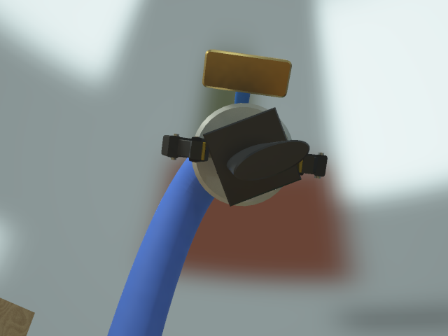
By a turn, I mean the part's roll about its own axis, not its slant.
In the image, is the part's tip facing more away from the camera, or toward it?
toward

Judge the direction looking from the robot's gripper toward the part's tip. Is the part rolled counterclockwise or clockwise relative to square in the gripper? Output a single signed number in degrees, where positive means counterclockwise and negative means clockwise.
-28

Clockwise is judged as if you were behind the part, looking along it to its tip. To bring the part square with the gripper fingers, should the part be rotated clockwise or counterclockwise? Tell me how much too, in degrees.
counterclockwise, 28 degrees

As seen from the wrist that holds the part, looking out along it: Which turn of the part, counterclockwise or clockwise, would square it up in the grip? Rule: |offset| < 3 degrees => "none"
counterclockwise
